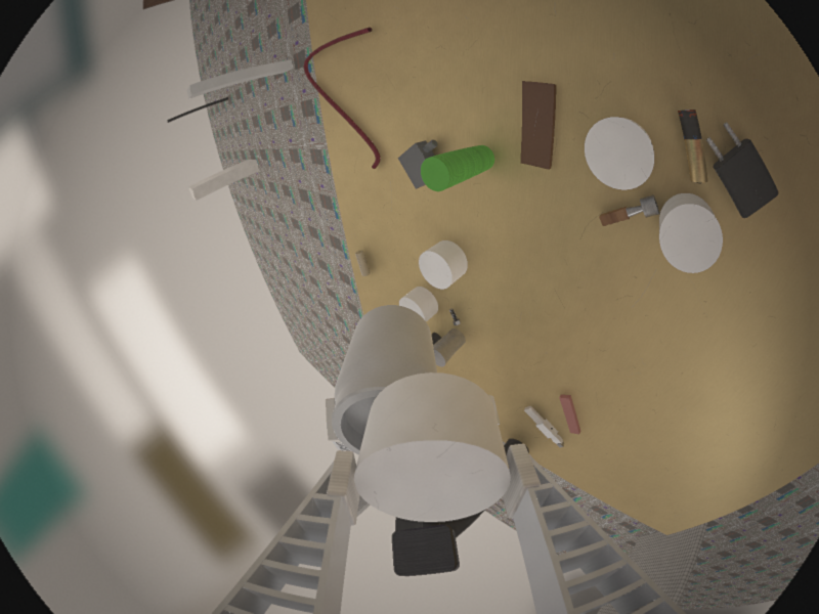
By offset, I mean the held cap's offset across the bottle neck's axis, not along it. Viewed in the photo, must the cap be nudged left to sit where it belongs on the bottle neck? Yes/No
Yes
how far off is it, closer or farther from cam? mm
closer, 6.0 mm
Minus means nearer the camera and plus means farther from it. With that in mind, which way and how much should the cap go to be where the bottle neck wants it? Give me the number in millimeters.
+6.0 mm
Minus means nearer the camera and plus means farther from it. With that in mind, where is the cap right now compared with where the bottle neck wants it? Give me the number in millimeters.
-6.0 mm
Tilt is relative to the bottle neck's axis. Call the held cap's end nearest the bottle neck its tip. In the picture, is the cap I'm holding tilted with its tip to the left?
No
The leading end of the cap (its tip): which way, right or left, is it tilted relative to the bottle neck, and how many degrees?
Right, 4°
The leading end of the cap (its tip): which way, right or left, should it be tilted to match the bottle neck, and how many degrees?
Left, 4°
